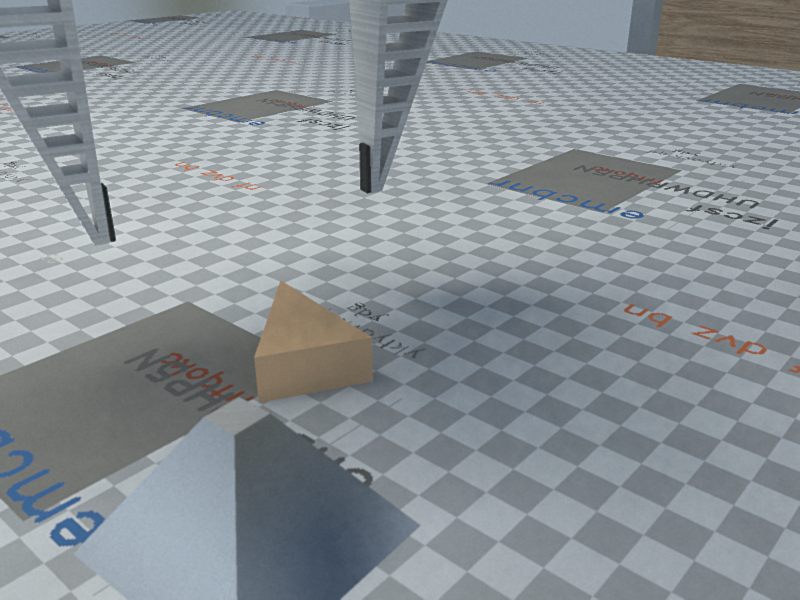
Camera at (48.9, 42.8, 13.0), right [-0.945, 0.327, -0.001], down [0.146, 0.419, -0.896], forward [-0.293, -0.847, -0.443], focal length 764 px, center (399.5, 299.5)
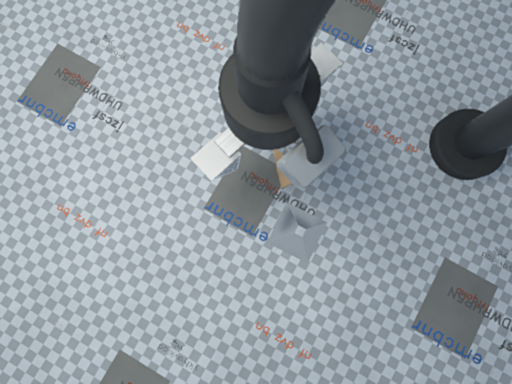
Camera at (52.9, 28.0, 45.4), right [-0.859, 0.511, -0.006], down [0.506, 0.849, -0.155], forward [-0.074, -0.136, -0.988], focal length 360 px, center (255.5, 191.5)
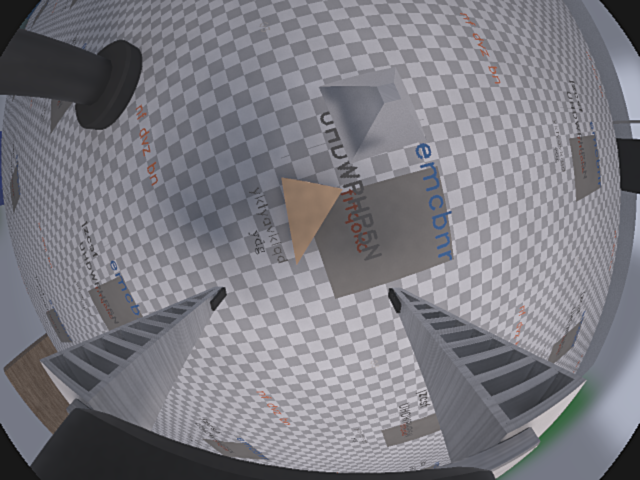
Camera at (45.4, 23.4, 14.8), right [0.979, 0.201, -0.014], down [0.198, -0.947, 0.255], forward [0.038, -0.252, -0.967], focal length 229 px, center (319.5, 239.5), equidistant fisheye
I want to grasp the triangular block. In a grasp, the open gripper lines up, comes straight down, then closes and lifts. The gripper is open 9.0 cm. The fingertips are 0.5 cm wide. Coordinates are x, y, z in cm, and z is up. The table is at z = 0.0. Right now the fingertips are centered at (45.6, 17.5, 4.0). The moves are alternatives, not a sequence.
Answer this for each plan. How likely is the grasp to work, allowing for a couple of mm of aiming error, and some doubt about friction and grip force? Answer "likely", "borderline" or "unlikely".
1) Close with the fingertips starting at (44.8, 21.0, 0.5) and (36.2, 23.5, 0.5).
unlikely
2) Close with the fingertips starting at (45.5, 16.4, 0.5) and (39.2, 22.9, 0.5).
unlikely
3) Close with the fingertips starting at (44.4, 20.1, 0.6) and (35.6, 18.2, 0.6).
unlikely
